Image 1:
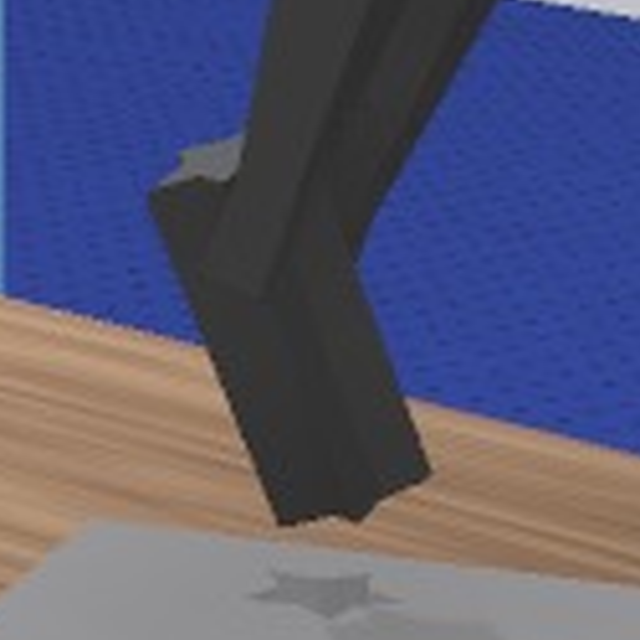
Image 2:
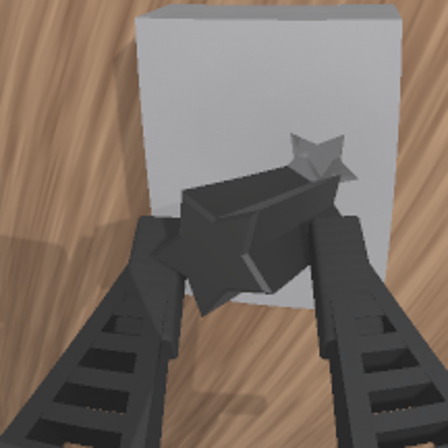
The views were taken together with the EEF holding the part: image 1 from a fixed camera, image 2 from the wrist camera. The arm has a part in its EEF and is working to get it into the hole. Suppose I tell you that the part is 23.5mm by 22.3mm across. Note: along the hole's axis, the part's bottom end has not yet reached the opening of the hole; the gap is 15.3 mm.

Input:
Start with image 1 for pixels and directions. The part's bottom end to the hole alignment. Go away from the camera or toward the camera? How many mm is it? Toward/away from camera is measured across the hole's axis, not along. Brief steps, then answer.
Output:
Image 1: tip at (356, 494), hole at (324, 593)
Image 2: tip at (309, 206), hole at (316, 166)
Let g be the gap along the axis, d the offset away from image 1's camera, and s the offset to the right in image 1
s ≈ 4.1 mm
In image 1 it looks 14.2 mm out along the axis: 0.96 g + 0.3 d = 14.2
In image 2 it looks 0.1 mm across the axis (right is positive): 0.92 d + 0.38 s = 0.1
Solving: g = 15.3 mm, d = -1.6 mm
=> away, 1.6 mm
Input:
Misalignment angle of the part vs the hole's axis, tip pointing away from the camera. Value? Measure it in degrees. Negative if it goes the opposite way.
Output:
+9
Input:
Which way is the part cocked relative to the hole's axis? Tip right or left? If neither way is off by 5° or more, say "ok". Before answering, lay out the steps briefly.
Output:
Tip at (356, 494)
50 mm back along its center line: (230, 170)
If it were straight, that would be at (371, 138)
The difference has a component of 139.2 px left
At about 7.36 px/mm, that's 139.2 / 7.36 = 18.9 mm
Its back end leans asin(18.9 / 50) = 22° that way, so its tip points right
=> right
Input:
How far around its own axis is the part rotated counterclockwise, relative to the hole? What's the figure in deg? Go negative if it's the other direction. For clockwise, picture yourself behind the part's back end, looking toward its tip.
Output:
-3
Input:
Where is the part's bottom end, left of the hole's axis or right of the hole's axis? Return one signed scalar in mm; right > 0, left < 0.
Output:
+4.1
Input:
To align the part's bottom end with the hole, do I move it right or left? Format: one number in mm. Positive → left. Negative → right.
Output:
+4.1
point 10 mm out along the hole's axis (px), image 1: (326, 525)
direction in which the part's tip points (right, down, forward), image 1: [0.29, 0.79, 0.54]
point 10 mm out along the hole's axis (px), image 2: (313, 182)
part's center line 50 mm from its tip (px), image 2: (215, 253)
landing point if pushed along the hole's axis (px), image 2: (314, 179)
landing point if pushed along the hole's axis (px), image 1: (352, 597)
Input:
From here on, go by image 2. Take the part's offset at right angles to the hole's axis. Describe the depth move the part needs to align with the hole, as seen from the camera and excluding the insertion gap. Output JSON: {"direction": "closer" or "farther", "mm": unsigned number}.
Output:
{"direction": "closer", "mm": 4.3}
